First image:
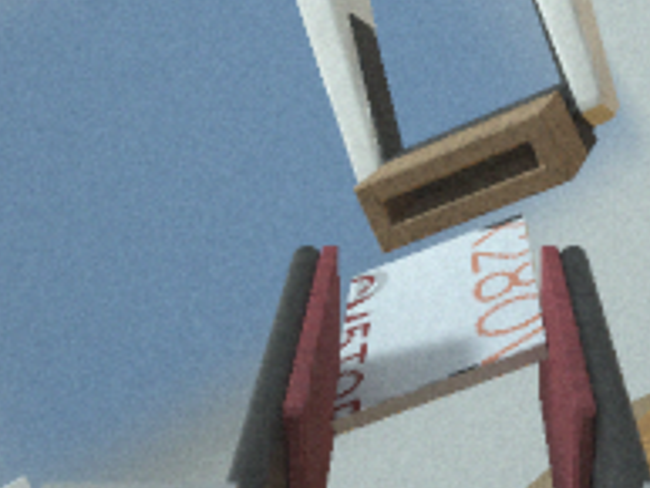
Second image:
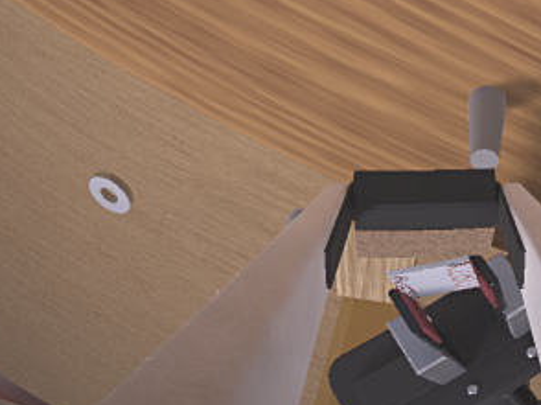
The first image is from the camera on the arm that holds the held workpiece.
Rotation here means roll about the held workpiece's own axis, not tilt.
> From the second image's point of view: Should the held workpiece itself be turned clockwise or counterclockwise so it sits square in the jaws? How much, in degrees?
Counterclockwise, 22°

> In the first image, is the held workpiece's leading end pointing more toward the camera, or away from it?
Away

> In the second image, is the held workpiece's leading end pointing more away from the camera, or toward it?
Toward

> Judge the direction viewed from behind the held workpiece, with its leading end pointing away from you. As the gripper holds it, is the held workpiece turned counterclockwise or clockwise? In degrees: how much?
Counterclockwise, 22°

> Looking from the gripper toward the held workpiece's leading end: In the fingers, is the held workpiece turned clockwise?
No

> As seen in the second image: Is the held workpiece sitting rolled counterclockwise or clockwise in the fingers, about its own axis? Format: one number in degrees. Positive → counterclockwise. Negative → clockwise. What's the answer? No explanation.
-22
